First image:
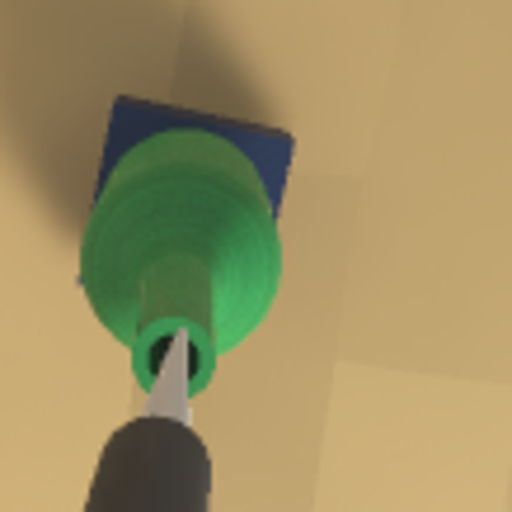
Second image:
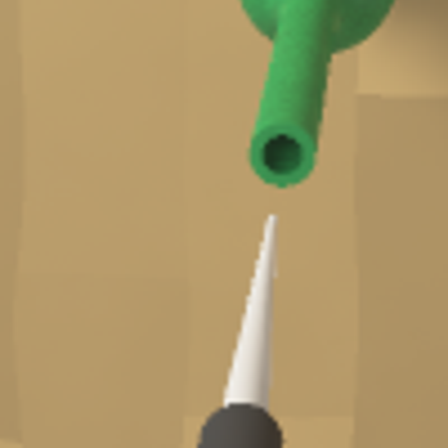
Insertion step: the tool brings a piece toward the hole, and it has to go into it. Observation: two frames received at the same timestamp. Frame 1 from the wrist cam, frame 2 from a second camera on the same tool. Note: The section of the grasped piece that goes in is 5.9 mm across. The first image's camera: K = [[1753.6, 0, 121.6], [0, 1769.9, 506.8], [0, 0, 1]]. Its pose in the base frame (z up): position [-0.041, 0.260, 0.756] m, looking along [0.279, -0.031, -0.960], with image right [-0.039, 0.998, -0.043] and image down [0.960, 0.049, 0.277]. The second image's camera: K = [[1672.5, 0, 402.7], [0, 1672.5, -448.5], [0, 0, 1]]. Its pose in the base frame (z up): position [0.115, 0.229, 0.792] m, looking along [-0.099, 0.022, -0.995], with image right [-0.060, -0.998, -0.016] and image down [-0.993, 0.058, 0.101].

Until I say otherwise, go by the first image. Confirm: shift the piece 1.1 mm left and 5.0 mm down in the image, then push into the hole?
Yes. It's already straight, so go ahead.
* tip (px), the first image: (182, 333)
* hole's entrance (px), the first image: (173, 359)
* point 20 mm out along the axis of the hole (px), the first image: (170, 396)
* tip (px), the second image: (272, 218)
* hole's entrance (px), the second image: (282, 155)
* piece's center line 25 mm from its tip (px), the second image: (260, 307)
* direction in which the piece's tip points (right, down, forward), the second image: [-0.01, -0.07, 1.00]
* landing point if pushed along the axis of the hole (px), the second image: (278, 187)
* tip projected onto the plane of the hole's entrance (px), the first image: (183, 318)
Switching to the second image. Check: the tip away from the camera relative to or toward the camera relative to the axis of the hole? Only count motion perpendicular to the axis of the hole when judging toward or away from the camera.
away
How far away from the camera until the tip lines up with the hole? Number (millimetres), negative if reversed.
-5.1
